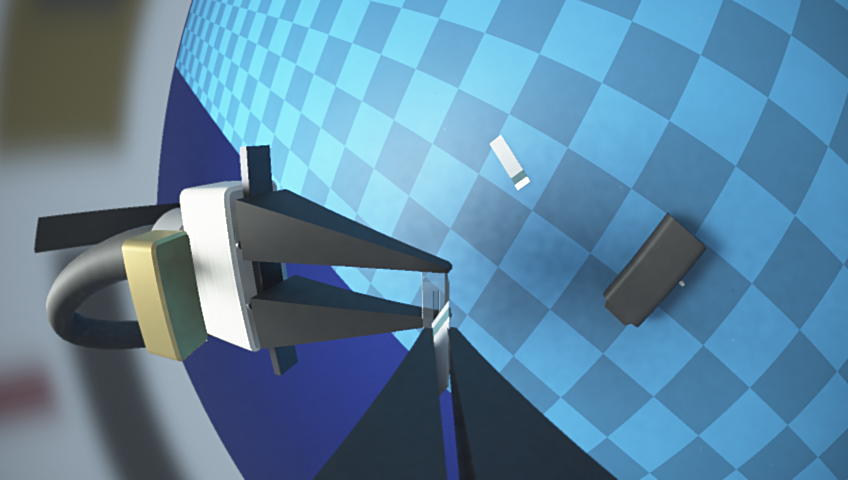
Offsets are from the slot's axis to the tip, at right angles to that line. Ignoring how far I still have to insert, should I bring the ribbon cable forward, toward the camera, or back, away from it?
I should bring it back.

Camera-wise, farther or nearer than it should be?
Nearer

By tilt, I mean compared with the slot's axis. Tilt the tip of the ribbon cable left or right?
Left

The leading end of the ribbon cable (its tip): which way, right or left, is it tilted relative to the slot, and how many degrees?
Right, 6.4°

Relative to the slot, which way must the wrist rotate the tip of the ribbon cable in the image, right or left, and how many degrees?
Left, 6.4 degrees

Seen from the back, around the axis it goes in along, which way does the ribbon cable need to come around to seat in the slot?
Counterclockwise

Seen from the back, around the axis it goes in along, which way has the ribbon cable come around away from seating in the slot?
Clockwise

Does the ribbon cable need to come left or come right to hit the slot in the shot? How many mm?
Left, 1.6 mm

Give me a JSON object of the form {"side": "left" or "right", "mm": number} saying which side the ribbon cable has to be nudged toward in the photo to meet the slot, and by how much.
{"side": "left", "mm": 1.6}

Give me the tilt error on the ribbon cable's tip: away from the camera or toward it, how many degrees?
Toward the camera, 5.1°

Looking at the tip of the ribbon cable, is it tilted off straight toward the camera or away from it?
Toward

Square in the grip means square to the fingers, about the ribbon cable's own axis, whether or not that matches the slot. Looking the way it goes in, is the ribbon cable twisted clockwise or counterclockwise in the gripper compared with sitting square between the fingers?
It's twisted clockwise in the gripper.
